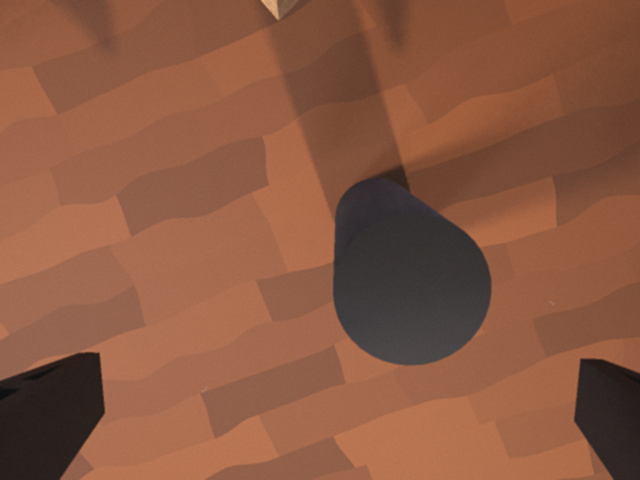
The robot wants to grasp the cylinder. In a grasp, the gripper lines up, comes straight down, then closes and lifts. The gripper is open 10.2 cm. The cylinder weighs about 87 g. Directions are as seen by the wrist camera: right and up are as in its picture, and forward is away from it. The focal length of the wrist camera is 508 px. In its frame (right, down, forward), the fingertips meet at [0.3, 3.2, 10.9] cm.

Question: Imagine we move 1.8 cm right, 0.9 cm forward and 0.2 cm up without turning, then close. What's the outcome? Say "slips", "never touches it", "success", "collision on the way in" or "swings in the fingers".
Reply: slips

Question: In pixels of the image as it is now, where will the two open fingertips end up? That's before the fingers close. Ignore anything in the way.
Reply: [193, 362] and [633, 368]

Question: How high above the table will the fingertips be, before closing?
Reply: 10.1 cm
